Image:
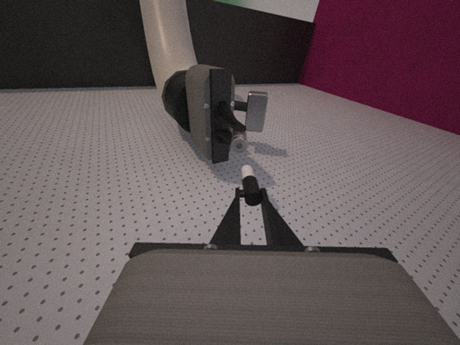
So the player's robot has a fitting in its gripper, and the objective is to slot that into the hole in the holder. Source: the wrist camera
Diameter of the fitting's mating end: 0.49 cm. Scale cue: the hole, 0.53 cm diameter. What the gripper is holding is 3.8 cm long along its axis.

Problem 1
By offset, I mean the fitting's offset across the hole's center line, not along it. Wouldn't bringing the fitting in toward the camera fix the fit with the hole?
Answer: Yes
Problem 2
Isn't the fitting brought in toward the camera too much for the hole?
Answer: No
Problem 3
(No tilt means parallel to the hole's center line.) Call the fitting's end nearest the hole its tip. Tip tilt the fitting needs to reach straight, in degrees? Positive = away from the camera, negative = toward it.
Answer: -3°
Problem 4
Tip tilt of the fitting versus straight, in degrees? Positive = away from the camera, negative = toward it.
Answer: +3°
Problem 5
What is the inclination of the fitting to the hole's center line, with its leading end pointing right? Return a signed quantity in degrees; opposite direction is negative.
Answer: -4
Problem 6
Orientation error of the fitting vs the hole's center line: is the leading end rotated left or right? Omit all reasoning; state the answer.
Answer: Left
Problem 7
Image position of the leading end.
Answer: (246, 166)
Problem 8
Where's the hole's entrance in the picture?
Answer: (239, 146)
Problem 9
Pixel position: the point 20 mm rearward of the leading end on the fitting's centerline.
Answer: (249, 181)
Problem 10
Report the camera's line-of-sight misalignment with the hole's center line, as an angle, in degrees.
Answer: 26°
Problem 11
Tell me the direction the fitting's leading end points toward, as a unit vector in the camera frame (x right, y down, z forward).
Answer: [-0.03, -0.53, 0.85]
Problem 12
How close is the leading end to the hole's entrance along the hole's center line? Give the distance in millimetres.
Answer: 12.8 mm
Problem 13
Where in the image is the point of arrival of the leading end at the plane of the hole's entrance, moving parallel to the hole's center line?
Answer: (245, 157)
